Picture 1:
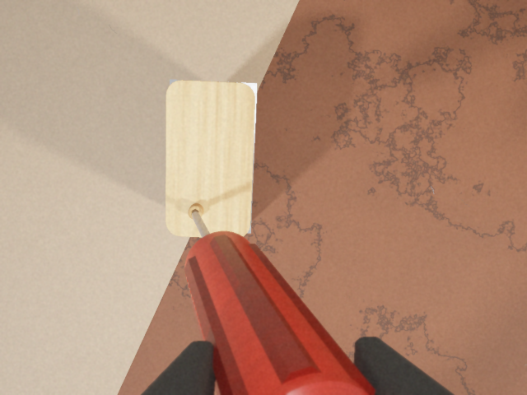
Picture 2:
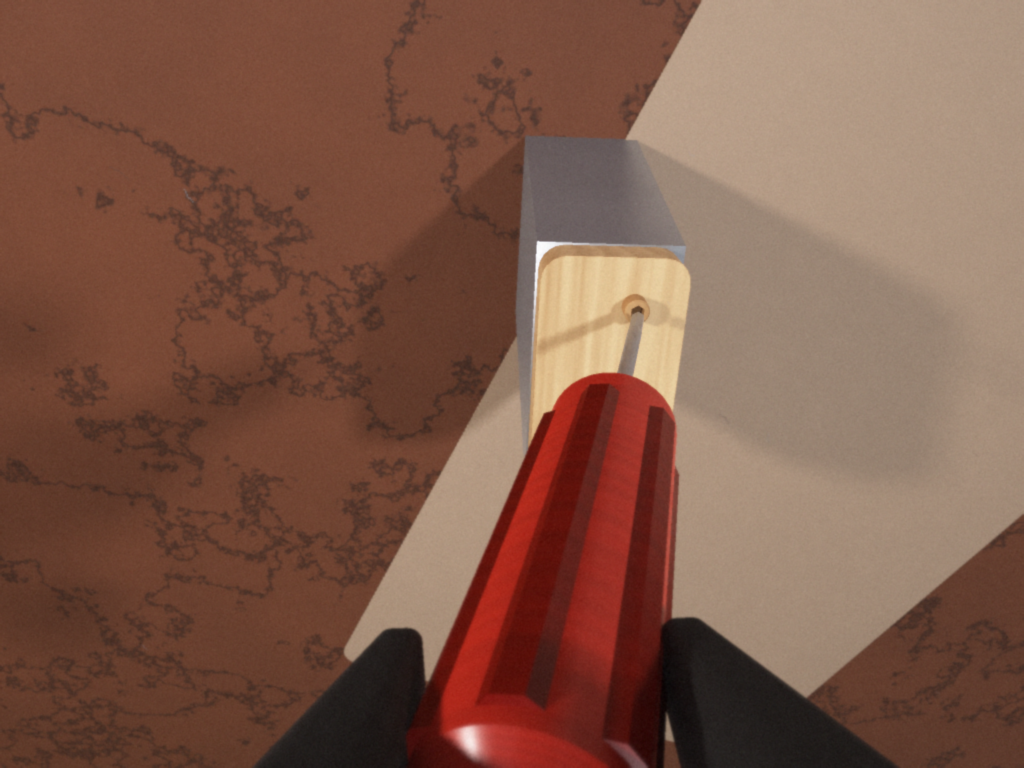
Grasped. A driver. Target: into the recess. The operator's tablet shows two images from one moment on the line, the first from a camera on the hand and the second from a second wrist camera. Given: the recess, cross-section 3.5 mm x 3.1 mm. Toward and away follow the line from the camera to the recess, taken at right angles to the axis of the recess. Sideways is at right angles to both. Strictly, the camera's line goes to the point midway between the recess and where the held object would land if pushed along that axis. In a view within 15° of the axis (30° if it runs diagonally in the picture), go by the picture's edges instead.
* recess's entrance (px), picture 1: [195, 212]
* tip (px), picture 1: [195, 214]
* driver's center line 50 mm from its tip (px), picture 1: [216, 256]
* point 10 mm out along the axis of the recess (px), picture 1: [191, 219]
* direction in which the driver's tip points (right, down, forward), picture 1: [-0.27, -0.21, 0.94]
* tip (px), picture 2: [638, 317]
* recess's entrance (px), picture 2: [637, 312]
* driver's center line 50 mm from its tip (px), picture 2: [616, 410]
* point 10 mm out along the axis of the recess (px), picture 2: [645, 327]
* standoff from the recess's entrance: 3 mm
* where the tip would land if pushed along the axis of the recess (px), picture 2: [635, 312]
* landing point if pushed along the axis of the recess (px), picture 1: [196, 212]
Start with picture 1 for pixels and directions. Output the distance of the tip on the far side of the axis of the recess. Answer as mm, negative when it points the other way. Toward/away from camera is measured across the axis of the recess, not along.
0
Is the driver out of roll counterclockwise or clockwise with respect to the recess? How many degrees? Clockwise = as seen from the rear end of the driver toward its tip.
counterclockwise, 4°
